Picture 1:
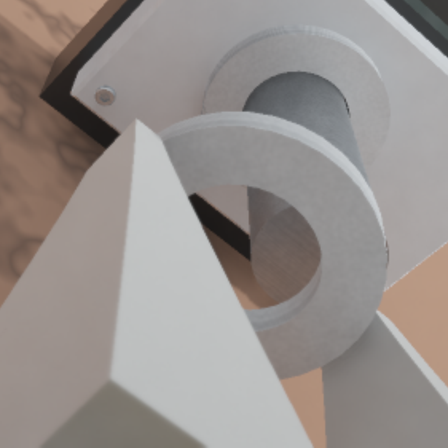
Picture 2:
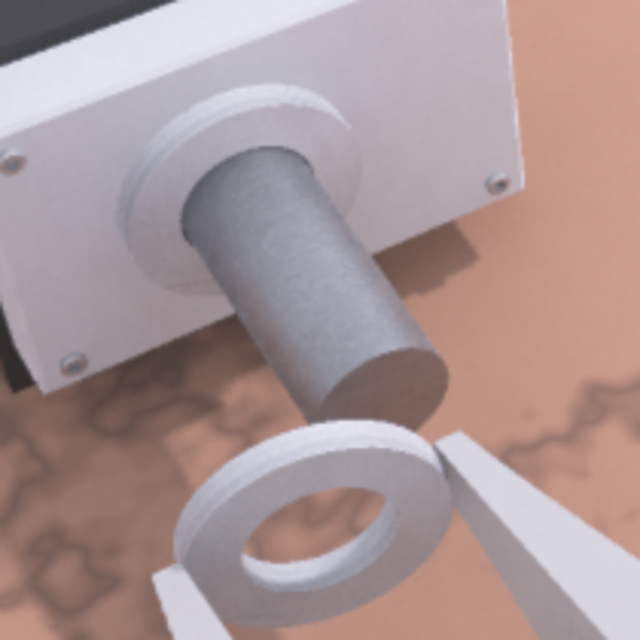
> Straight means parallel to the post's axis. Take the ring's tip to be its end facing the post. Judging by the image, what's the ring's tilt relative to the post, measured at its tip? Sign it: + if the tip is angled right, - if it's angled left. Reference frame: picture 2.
9°

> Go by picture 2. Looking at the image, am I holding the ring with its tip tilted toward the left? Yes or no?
No

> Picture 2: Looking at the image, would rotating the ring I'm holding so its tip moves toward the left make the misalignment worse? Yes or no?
No

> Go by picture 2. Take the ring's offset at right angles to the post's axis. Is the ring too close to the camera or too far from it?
Too close

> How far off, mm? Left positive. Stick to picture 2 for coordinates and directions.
16.7 mm

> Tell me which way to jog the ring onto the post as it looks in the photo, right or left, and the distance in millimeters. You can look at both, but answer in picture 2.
Right, 16.7 millimeters
